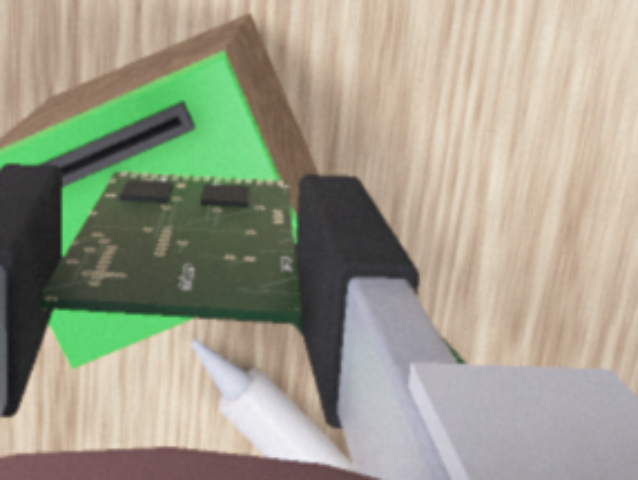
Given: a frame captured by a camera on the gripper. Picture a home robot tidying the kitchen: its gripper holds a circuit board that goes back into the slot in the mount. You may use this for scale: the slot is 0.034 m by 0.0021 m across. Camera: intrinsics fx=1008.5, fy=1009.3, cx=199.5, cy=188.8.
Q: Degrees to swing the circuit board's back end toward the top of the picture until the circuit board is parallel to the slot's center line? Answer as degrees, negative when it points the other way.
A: -1
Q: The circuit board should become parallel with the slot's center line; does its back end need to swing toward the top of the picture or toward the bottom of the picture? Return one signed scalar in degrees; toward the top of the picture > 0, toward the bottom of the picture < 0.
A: -1
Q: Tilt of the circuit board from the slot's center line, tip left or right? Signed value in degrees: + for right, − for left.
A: +4
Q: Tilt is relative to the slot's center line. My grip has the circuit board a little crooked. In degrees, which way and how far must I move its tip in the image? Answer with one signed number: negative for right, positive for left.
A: 4°
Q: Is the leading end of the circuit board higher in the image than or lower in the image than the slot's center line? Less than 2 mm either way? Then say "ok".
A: higher
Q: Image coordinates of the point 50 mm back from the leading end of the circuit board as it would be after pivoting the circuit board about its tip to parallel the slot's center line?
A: [204, 266]
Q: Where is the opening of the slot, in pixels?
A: [113, 149]
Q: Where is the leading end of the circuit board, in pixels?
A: [200, 179]
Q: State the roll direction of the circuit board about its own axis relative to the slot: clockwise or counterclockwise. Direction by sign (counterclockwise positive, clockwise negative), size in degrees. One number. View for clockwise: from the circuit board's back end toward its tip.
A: -26
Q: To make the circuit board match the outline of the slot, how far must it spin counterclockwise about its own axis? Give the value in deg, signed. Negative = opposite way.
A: +26
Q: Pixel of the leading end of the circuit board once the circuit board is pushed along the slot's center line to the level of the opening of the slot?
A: [199, 134]
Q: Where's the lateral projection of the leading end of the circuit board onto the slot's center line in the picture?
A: [97, 198]
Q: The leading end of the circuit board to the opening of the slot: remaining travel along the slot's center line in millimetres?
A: Unclear when looking along the axis: roughly 29 to 54 mm. A look from the side would settle it.
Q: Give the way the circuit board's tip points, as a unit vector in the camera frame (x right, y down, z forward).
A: [0.06, -0.25, 0.97]
